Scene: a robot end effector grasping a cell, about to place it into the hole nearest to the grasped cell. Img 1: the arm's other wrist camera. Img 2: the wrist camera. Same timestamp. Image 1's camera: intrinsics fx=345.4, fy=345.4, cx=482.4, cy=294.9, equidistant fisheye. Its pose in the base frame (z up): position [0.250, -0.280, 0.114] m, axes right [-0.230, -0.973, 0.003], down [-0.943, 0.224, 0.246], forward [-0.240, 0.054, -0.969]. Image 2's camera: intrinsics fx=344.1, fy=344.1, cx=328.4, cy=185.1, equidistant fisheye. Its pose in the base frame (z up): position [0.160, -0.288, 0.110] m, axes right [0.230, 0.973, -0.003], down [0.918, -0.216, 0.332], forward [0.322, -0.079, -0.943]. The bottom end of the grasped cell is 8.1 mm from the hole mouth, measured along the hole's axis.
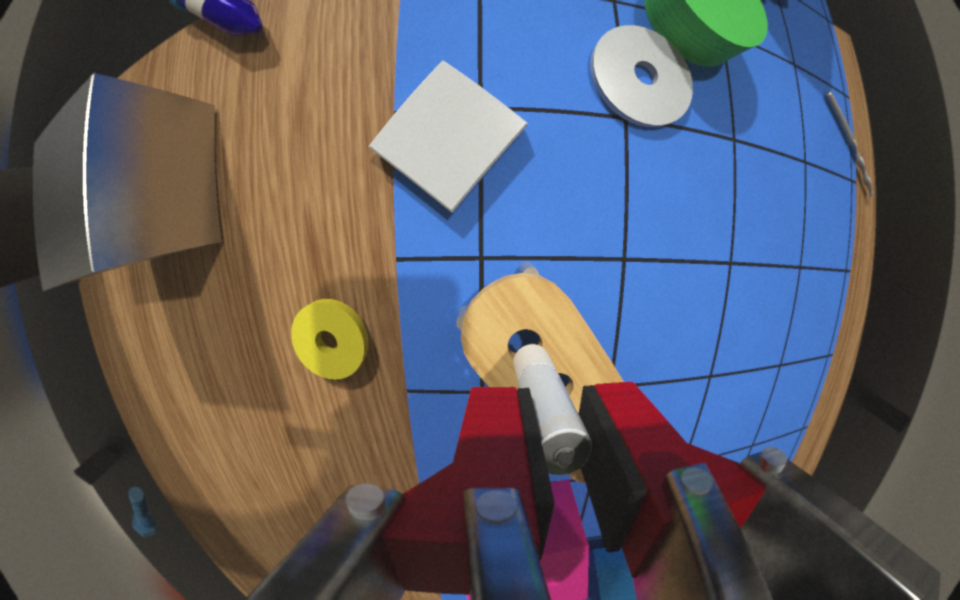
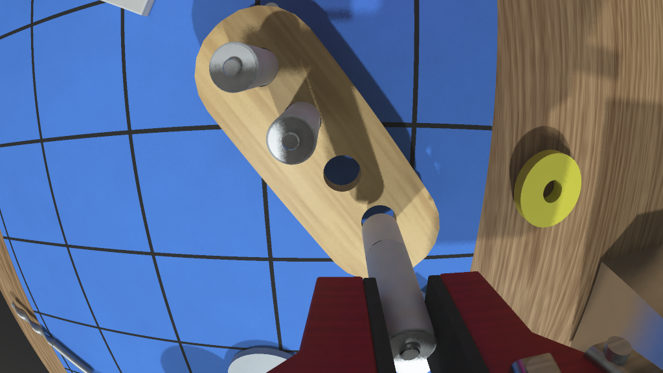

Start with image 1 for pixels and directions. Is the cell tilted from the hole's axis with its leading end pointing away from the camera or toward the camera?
away
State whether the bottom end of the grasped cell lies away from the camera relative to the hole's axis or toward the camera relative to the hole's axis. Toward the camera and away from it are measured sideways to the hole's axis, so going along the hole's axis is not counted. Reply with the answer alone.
away
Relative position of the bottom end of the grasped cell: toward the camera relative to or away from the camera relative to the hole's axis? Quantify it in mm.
away, 2 mm
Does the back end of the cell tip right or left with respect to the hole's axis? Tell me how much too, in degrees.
right, 1.0°
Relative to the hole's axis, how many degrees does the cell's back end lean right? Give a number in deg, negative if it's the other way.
1.0
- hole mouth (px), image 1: (525, 345)
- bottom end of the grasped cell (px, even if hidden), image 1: (531, 361)
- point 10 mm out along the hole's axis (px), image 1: (529, 359)
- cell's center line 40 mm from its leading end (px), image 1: (560, 441)
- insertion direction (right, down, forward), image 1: [0.00, -0.25, 0.97]
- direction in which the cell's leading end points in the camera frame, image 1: [-0.01, -0.20, 0.98]
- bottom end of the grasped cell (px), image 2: (379, 229)
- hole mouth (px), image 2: (379, 221)
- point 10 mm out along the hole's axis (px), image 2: (383, 237)
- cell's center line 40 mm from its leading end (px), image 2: (405, 333)
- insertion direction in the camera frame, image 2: [0.00, -0.33, 0.94]
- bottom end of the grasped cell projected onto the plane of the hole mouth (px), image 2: (376, 217)
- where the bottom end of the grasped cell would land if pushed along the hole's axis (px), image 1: (527, 350)
